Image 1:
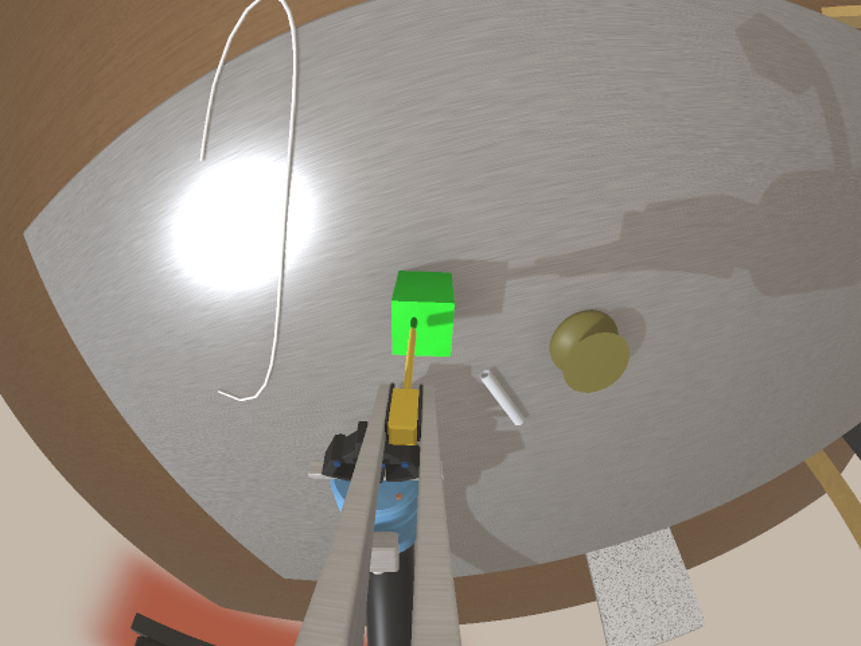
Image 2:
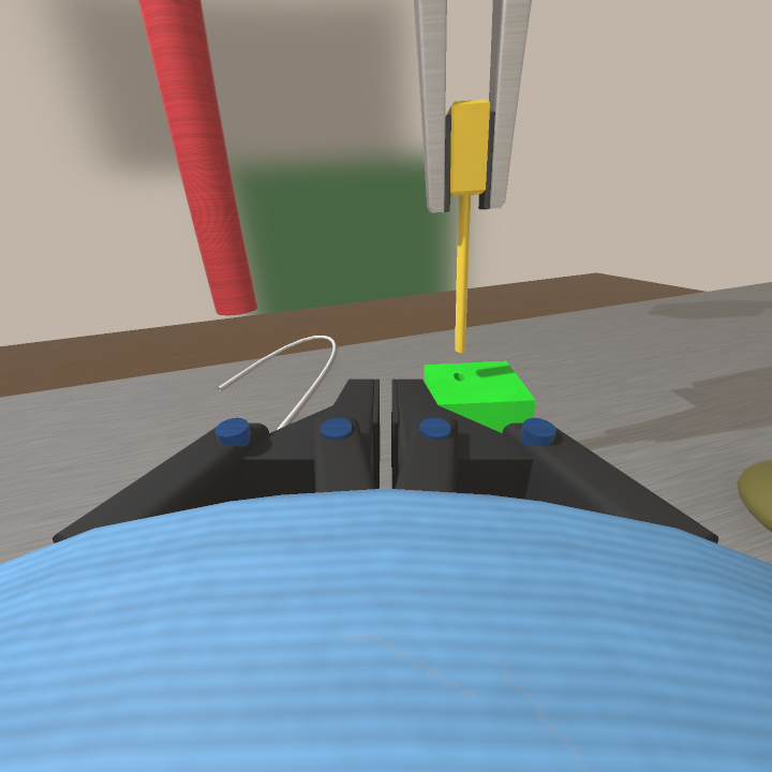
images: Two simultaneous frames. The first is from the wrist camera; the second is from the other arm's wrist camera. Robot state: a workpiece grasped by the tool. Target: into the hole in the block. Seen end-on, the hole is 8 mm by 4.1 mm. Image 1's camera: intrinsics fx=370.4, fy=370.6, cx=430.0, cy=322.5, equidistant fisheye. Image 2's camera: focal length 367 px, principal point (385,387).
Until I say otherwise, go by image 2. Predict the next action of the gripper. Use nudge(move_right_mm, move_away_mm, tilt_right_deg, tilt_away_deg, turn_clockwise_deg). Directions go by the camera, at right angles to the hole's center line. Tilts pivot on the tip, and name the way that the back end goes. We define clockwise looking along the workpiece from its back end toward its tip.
nudge(0.0, 0.1, 0, 0, 0)
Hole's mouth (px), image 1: (414,323)
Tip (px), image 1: (412,333)
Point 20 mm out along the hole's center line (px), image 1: (412,342)
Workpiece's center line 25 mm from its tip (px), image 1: (410,360)
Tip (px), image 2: (460,350)
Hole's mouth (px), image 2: (459,376)
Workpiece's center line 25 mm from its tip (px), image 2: (462,283)
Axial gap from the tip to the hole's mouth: 1.11 cm
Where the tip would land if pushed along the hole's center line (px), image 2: (459,376)
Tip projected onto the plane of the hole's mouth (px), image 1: (414,323)
